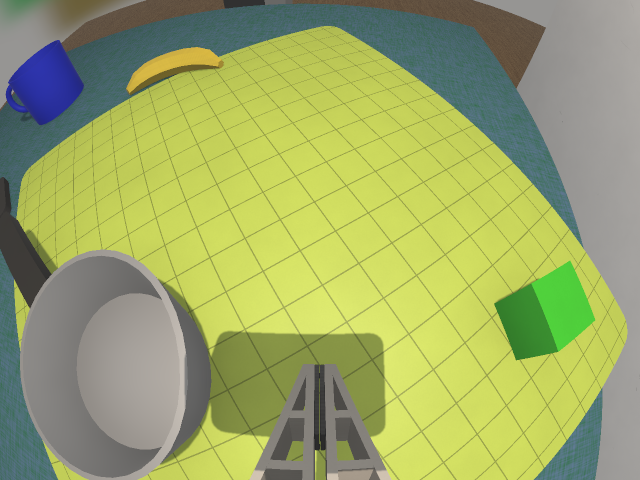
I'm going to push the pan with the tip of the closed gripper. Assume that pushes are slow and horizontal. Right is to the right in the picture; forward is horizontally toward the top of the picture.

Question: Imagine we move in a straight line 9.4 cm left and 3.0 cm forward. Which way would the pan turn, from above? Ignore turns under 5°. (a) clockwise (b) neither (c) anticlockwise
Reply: c

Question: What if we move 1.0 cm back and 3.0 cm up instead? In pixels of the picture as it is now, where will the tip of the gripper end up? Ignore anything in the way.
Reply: [319, 403]

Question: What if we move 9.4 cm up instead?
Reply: [319, 379]
